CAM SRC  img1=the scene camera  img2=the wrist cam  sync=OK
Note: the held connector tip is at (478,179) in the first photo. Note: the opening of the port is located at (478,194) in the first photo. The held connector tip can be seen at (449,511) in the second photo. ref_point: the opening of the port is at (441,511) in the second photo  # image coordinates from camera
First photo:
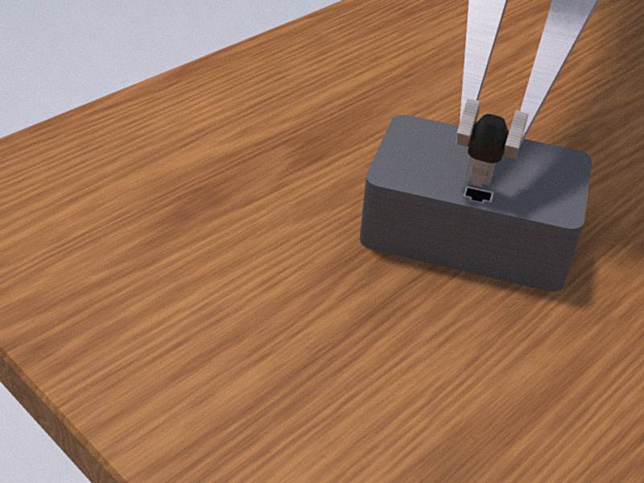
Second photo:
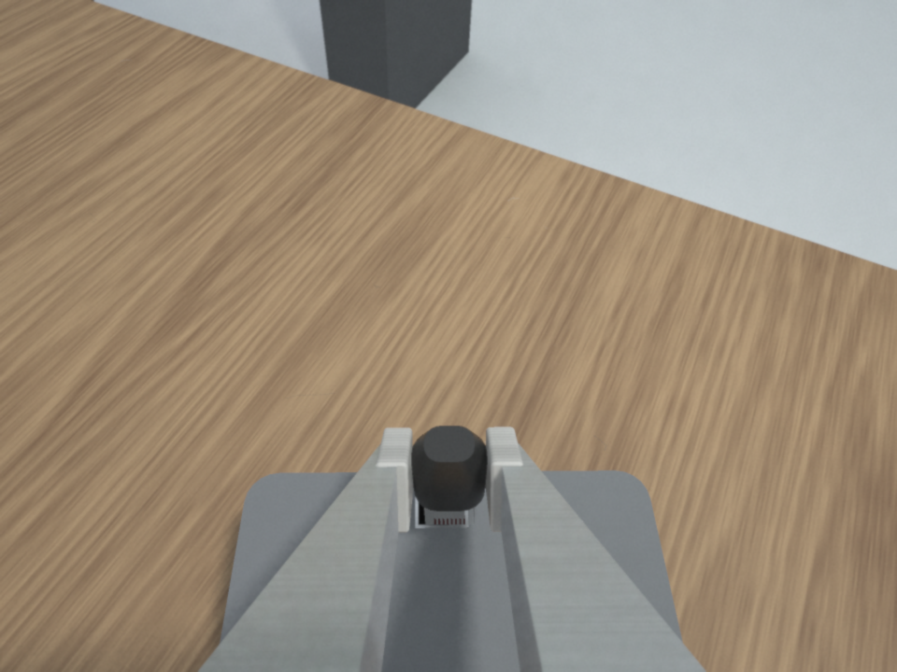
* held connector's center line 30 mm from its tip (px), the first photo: (491,127)
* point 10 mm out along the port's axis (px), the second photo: (442,496)
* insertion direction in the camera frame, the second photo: [-0.04, 0.60, 0.80]
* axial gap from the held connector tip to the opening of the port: 7 mm
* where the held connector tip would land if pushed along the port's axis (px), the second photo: (448,521)
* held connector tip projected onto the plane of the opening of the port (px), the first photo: (475,190)
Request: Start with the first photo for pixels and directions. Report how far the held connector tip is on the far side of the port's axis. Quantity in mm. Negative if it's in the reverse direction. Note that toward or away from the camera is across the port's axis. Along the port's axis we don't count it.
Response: 3
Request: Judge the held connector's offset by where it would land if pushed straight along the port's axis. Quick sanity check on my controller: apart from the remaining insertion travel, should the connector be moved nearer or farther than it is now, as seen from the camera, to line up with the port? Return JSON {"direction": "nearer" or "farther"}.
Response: {"direction": "nearer"}
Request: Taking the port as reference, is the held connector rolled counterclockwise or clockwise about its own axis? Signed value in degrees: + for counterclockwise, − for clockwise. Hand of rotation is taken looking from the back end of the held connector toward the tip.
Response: -1
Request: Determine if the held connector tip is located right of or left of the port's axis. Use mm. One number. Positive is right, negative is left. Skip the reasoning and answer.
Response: -2
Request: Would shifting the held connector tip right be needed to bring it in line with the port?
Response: yes
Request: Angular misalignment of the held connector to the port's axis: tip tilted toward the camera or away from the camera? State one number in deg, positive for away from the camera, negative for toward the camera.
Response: 2
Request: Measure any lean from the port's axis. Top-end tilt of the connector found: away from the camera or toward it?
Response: The top end is tilted 2° toward the camera.
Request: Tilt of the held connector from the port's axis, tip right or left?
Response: left
